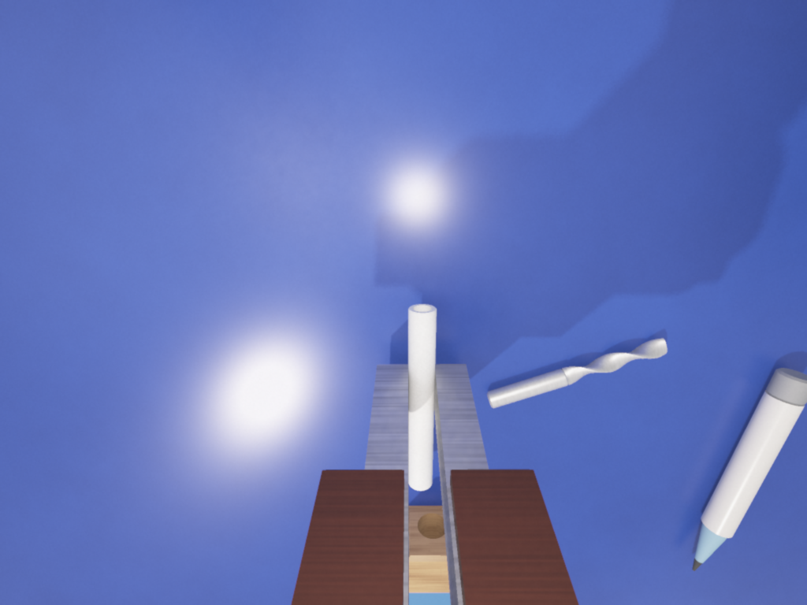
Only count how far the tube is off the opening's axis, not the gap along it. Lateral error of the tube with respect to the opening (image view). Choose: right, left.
Left
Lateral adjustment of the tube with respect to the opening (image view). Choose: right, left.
Right
